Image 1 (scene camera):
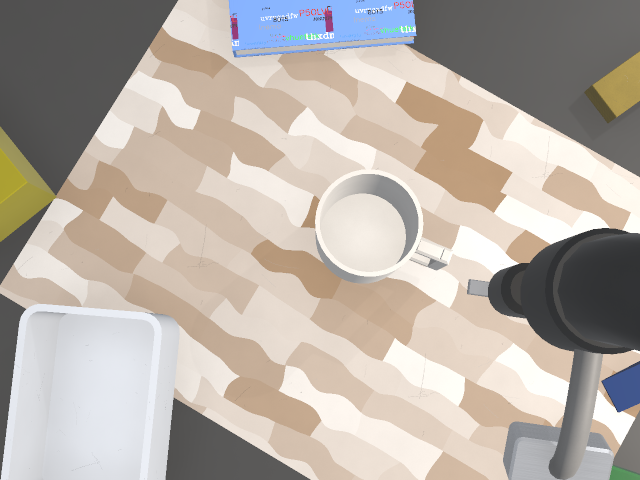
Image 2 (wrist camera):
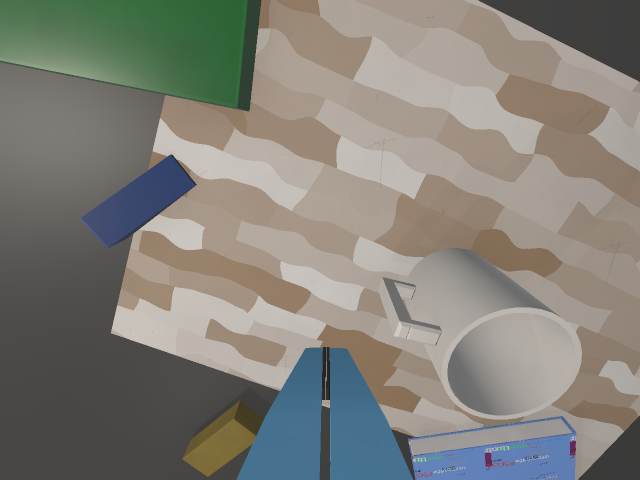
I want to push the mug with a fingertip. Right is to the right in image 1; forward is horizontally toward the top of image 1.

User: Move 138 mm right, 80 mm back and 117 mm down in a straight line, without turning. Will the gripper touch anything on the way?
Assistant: No
